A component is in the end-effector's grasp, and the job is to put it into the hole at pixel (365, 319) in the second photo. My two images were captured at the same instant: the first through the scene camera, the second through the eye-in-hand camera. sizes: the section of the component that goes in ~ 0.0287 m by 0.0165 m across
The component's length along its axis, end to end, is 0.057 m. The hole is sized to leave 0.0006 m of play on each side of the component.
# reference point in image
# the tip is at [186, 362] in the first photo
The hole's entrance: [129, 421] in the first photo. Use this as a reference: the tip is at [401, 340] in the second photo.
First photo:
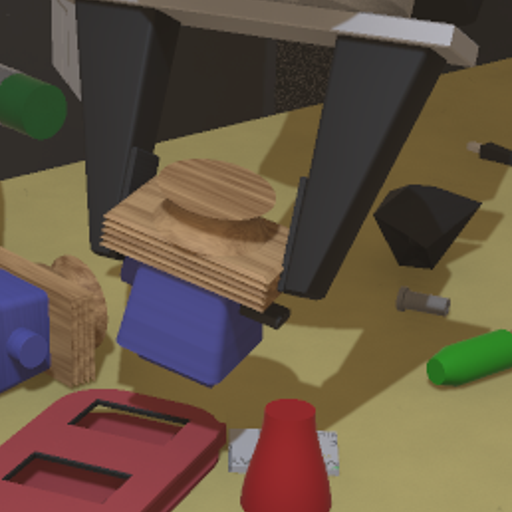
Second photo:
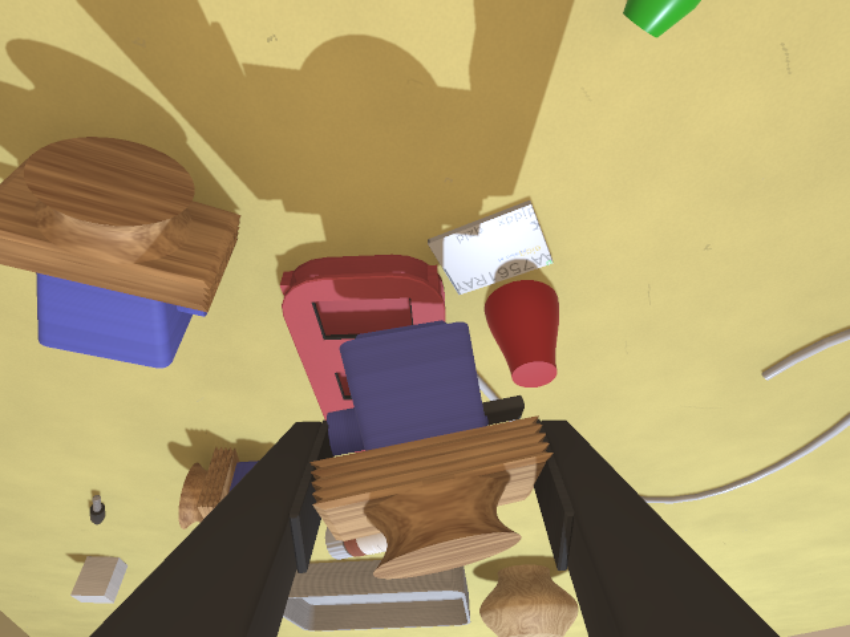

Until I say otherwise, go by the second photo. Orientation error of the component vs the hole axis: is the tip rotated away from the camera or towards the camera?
towards
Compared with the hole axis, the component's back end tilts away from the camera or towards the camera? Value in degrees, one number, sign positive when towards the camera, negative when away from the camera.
-4
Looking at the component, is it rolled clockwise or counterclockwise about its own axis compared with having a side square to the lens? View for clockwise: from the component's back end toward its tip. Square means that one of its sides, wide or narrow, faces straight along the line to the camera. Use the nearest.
clockwise
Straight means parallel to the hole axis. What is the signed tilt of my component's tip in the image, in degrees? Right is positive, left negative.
-12°
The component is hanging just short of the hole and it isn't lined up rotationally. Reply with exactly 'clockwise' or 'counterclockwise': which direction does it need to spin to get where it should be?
counterclockwise
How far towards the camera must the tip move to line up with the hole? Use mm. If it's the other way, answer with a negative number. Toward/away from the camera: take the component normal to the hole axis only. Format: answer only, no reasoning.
-12
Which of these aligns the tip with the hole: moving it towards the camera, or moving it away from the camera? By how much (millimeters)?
12 mm away
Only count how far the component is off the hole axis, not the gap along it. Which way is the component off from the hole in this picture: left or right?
right
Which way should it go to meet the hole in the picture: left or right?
Left
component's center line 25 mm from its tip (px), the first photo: [199, 289]
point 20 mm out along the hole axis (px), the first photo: [129, 358]
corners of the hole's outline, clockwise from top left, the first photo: [69, 423], [97, 399], [189, 420], [162, 445]
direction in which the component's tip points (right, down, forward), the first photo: [-0.17, 0.77, 0.62]
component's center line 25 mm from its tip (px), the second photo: [419, 421]
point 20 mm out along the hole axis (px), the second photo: [359, 370]
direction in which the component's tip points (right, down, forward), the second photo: [-0.21, -0.78, 0.59]
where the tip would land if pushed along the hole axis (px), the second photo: [403, 296]
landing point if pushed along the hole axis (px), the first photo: [185, 417]
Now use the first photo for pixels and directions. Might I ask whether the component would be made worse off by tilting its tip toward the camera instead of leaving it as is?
No
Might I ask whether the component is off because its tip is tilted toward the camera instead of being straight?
No
